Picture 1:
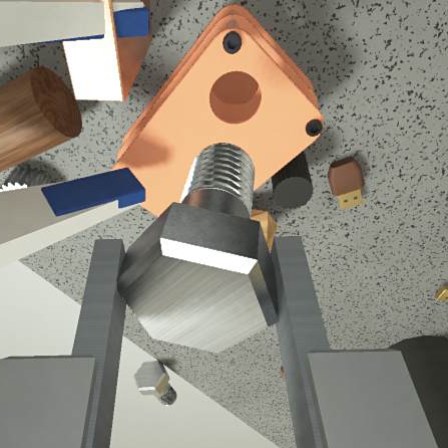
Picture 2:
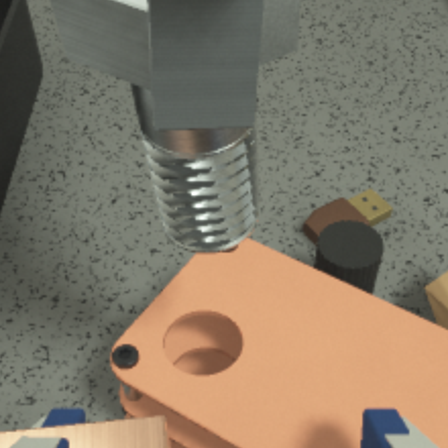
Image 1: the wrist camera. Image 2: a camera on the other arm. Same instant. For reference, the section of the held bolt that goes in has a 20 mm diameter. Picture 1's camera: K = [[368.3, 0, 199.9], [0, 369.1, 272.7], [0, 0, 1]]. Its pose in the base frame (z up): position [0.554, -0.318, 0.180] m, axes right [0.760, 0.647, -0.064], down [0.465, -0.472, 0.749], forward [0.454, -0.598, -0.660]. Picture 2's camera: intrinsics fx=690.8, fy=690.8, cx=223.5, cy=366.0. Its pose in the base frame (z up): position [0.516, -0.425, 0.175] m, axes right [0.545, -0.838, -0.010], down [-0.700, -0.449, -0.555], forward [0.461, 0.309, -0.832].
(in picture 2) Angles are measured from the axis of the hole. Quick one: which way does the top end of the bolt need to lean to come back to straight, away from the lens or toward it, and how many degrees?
Away from the lens, 5°
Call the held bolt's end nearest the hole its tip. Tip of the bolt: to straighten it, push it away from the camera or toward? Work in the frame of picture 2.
Toward
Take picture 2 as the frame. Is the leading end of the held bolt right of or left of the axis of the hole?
Right
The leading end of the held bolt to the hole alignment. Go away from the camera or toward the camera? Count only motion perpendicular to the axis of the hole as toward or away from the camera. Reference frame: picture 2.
Away
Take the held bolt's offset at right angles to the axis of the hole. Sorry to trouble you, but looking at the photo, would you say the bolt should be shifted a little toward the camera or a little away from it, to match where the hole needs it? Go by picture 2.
away
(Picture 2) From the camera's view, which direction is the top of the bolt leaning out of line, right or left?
Left
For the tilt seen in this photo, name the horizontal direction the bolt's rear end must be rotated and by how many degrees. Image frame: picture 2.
Right, 3°
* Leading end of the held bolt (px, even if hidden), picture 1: [223, 171]
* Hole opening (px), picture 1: [235, 98]
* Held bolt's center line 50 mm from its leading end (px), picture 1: [199, 286]
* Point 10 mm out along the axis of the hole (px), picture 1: [235, 110]
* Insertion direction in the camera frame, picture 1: [0.06, -0.75, 0.66]
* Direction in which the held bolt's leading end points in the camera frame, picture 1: [0.15, -0.70, 0.70]
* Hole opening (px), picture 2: [203, 342]
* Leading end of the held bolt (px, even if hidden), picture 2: [209, 216]
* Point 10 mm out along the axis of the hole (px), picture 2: [201, 317]
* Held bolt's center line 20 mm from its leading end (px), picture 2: [200, 138]
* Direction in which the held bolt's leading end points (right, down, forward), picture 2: [0.06, 0.47, 0.88]
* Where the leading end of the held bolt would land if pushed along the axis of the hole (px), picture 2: [214, 351]
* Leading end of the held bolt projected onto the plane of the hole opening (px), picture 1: [226, 105]
